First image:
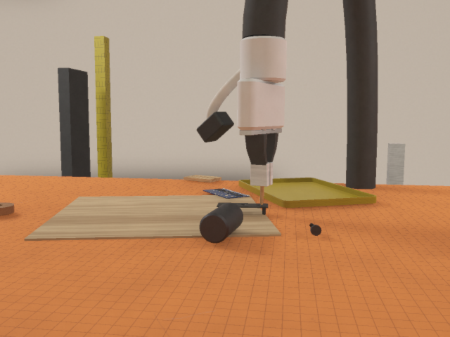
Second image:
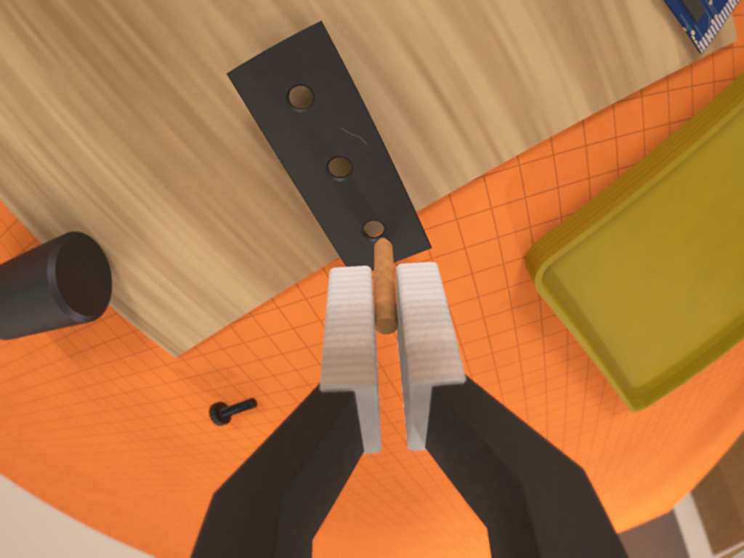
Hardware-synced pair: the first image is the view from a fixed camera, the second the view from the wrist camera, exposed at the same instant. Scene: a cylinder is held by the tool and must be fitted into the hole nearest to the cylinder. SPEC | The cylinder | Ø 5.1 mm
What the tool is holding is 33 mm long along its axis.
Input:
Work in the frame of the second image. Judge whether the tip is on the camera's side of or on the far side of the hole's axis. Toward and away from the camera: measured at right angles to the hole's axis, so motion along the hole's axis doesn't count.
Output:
far side
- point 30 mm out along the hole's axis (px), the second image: (378, 304)
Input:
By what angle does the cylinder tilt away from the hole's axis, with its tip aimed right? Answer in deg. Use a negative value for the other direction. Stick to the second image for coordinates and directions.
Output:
+1.5
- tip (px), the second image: (382, 241)
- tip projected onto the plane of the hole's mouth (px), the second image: (382, 240)
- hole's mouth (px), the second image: (373, 231)
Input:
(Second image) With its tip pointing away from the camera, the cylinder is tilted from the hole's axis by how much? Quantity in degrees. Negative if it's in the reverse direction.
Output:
-1.3
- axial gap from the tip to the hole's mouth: 0.0002 m
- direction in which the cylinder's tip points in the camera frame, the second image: [0.00, -0.64, 0.77]
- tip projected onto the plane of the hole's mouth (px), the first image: (261, 204)
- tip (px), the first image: (261, 204)
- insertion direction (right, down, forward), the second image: [-0.03, -0.62, 0.78]
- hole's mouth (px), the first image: (258, 205)
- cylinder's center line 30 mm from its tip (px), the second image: (386, 318)
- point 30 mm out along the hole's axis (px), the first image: (258, 182)
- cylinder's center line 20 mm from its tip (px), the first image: (262, 190)
